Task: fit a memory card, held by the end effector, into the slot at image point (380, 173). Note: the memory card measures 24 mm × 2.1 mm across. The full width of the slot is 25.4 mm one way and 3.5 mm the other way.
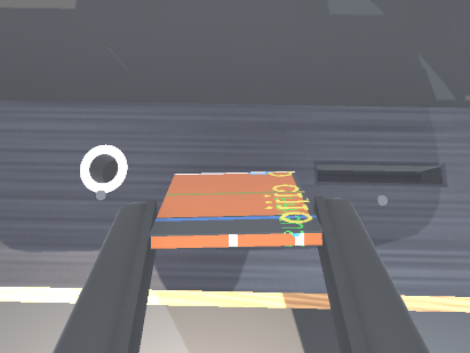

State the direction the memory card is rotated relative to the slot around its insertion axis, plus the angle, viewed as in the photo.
counterclockwise, 2°
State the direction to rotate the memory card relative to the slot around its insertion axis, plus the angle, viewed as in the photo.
clockwise, 2°
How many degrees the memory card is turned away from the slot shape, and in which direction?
2° counterclockwise
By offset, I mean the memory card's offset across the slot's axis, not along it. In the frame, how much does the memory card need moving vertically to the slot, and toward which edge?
0.9 mm, toward the top edge
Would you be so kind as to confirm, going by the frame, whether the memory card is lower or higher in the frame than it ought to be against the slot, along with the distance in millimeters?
Lower, 0.9 mm
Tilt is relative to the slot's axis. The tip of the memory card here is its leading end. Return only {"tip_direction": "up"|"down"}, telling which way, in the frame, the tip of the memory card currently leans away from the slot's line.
{"tip_direction": "up"}
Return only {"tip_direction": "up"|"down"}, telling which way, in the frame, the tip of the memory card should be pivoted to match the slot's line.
{"tip_direction": "down"}
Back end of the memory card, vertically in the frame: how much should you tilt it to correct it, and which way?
20°, up
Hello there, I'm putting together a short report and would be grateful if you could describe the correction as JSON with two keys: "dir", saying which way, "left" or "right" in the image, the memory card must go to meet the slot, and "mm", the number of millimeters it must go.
{"dir": "right", "mm": 29.5}
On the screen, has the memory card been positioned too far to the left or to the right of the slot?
It has been positioned too far to the left.
